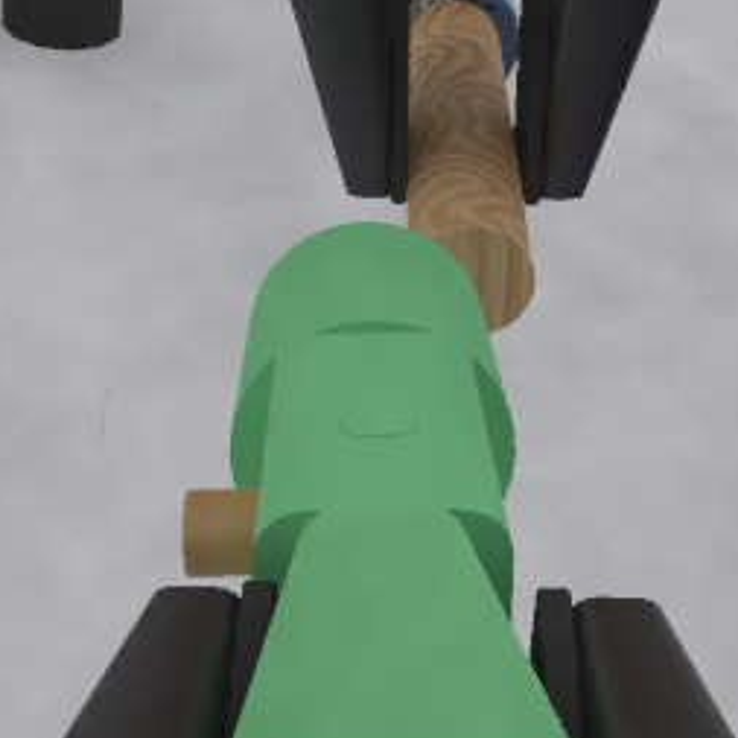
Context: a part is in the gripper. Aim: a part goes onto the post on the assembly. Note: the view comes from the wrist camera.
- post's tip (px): (471, 283)
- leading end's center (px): (367, 333)
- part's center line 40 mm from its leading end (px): (380, 613)
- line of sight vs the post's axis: 32°
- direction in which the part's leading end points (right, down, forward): [-0.02, -0.36, 0.93]
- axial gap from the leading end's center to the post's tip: 11.3 mm
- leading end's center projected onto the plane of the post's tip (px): (369, 258)
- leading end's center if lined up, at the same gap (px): (477, 359)

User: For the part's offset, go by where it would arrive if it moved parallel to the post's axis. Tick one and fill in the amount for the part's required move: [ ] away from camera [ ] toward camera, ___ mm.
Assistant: Away from camera, 2.7 mm

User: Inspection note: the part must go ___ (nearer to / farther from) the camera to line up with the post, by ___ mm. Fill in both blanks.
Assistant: Farther from, 2.7 mm

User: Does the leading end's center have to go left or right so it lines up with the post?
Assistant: right

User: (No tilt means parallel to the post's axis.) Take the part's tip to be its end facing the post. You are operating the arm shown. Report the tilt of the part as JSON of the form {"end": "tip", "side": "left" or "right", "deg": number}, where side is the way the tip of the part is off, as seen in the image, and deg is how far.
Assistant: {"end": "tip", "side": "left", "deg": 3}

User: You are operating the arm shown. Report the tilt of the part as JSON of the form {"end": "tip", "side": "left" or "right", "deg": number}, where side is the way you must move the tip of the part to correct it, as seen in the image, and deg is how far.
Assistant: {"end": "tip", "side": "right", "deg": 3}

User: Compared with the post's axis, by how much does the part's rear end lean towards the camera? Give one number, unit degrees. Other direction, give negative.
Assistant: 12
